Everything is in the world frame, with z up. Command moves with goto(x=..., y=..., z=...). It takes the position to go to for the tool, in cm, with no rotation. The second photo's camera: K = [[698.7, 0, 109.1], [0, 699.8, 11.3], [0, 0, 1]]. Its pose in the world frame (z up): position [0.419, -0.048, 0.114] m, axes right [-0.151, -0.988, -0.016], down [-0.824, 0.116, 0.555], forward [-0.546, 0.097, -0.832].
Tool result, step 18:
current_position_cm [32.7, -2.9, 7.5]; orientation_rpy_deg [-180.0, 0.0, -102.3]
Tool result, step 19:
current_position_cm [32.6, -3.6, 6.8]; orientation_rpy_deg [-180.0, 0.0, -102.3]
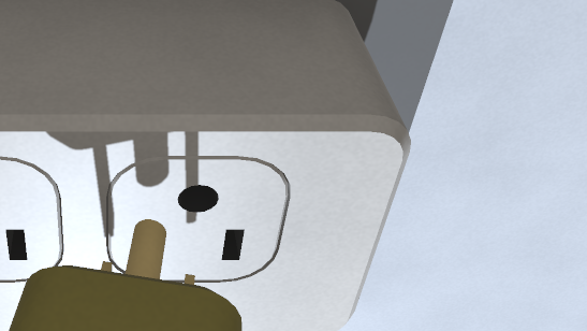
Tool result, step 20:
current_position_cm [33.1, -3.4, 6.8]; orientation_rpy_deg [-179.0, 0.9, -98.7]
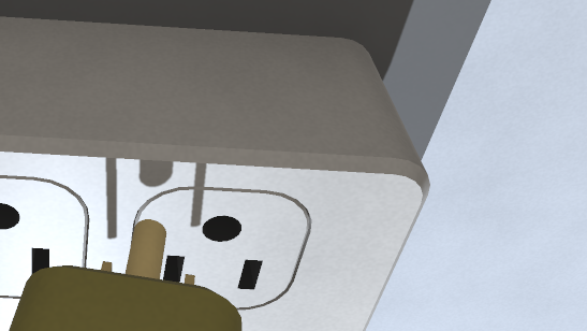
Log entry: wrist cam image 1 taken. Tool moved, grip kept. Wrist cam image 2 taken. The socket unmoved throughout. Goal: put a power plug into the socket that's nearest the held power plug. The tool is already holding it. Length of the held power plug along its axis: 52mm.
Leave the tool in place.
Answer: goto(x=33.1, y=-3.4, z=6.8)
